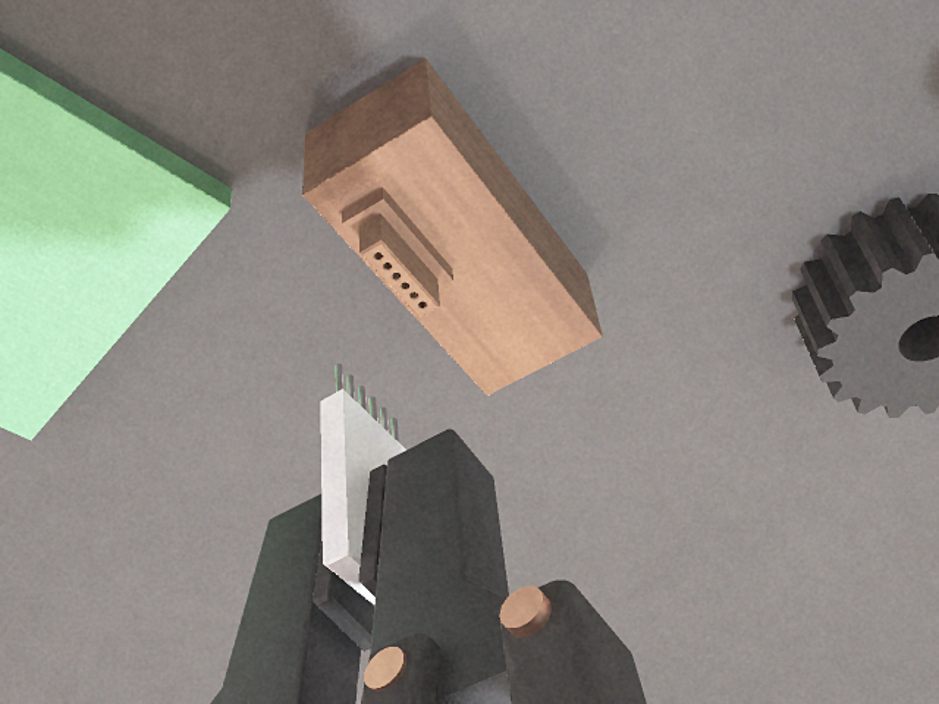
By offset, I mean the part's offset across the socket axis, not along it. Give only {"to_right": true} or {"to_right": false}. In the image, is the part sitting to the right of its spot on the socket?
{"to_right": false}

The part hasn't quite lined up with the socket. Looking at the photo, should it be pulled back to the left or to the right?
It should be pulled back to the right.

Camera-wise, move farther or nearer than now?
Farther

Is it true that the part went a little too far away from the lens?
No

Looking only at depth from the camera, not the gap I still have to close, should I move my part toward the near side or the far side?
Toward the far side.
